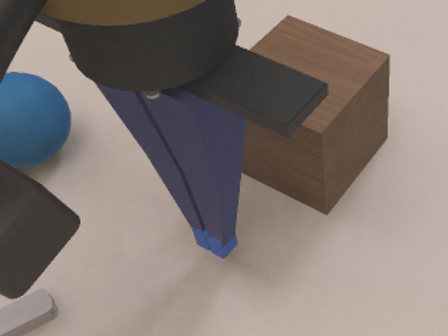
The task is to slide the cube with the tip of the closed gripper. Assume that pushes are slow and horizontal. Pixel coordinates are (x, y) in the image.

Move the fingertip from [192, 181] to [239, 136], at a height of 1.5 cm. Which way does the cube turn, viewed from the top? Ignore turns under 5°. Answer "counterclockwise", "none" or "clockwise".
clockwise
